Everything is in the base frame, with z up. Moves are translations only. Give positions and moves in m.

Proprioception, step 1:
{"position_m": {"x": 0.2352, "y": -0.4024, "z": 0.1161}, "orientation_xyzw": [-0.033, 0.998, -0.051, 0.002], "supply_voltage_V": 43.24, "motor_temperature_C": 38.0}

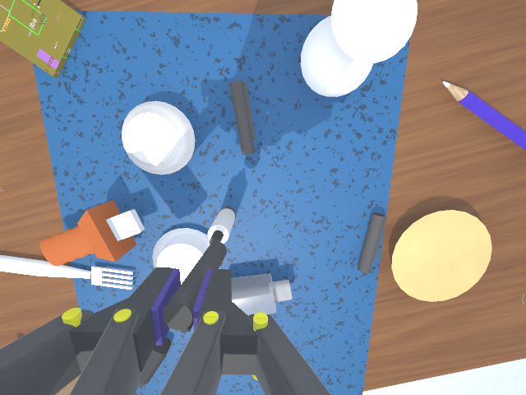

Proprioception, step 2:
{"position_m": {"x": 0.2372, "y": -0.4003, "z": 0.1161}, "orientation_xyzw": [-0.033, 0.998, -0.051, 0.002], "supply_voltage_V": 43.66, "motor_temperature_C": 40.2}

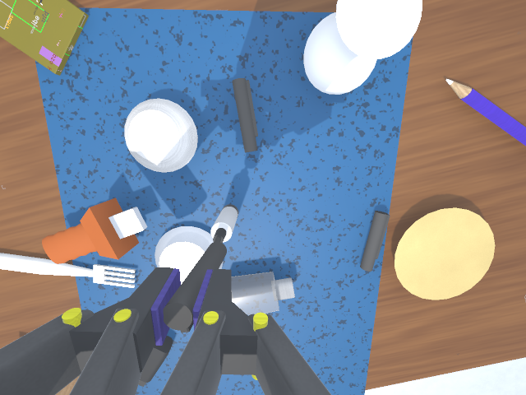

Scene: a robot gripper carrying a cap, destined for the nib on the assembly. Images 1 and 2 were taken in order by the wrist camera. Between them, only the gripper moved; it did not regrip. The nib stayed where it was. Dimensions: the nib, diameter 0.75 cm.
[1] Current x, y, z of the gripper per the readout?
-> {"x": 0.2372, "y": -0.4003, "z": 0.1161}
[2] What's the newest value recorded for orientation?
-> [-0.033, 0.998, -0.051, 0.002]
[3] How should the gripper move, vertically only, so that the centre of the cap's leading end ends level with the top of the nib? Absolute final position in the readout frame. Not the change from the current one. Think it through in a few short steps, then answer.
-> Now at {"x": 0.2372, "y": -0.4003, "z": 0.1161}
Move by {"x": 0.0000, "y": 0.0000, "z": -0.0067}
x: 0.2372 + 0.0000 = 0.2372
y: -0.4003 + 0.0000 = -0.4003
z: 0.1161 - 0.0067 = 0.1094
=> {"x": 0.2372, "y": -0.4003, "z": 0.1094}
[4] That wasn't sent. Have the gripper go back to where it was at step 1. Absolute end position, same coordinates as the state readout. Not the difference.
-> {"x": 0.2352, "y": -0.4024, "z": 0.1161}
